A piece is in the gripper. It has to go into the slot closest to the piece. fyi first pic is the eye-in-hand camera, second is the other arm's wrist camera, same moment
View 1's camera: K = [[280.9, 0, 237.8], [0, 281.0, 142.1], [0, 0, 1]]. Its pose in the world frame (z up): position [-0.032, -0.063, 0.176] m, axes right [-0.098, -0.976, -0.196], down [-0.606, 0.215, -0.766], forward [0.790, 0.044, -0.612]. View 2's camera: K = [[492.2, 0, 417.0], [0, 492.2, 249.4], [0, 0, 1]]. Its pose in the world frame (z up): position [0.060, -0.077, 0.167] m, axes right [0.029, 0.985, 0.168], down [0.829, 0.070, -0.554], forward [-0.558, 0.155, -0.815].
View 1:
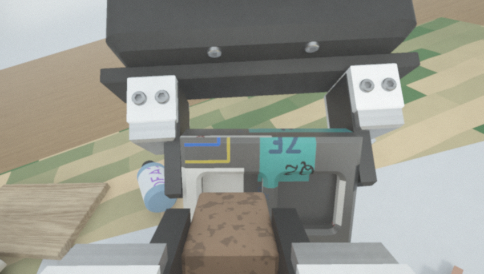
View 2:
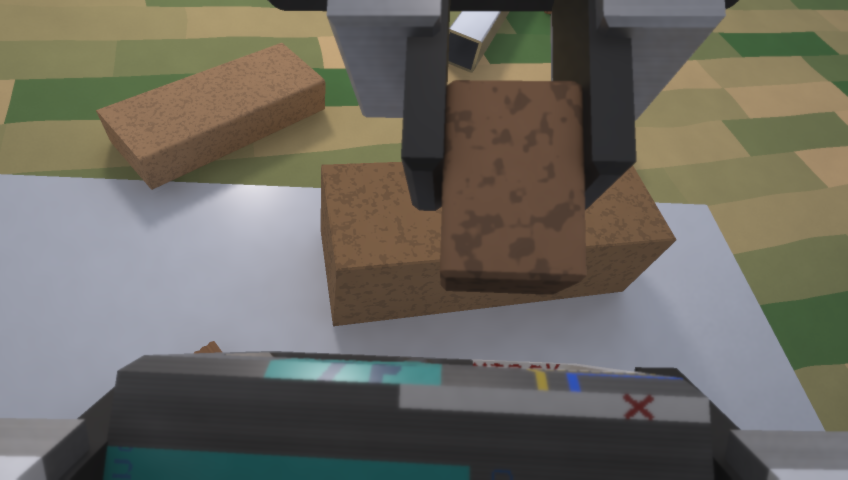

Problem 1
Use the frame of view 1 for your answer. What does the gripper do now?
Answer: It's lined up and straight, so push it straight in.
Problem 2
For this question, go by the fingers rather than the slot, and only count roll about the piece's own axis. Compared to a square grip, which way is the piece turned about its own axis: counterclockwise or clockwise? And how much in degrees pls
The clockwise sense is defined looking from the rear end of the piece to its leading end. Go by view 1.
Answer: 0°
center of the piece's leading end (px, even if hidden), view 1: (232,220)
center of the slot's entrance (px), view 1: (232,204)
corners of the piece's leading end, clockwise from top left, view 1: (201,193), (262,193), (260,246), (203,246)
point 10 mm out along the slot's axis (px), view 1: (231,219)
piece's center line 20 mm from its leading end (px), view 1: (231,263)
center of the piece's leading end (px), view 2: (504,286)
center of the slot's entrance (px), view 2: (504,363)
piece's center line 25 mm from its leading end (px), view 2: (506,134)
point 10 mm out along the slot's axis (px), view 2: (505,297)
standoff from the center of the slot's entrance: 12 mm
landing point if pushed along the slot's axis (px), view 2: (504,364)
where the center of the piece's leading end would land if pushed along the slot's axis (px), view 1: (232,203)
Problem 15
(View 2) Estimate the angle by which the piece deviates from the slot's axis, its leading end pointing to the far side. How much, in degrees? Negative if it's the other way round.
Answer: 0
